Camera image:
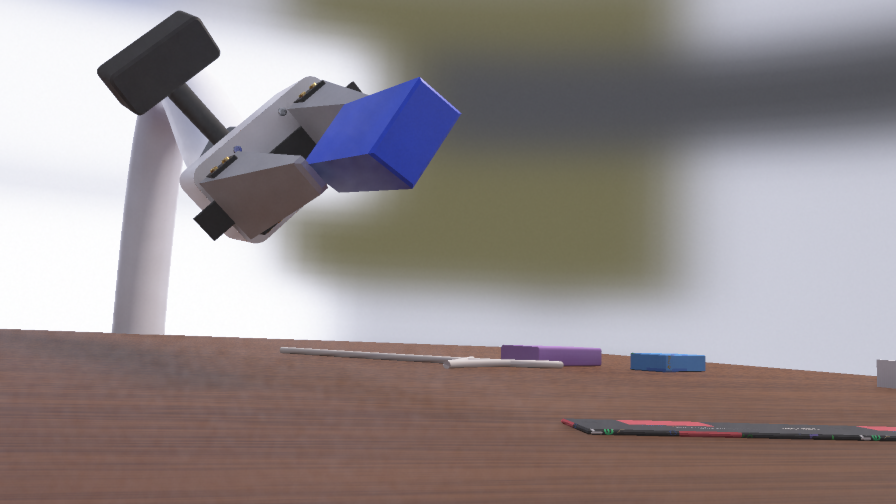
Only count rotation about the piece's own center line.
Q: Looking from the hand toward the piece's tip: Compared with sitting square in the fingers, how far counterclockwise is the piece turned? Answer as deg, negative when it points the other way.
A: -13.3
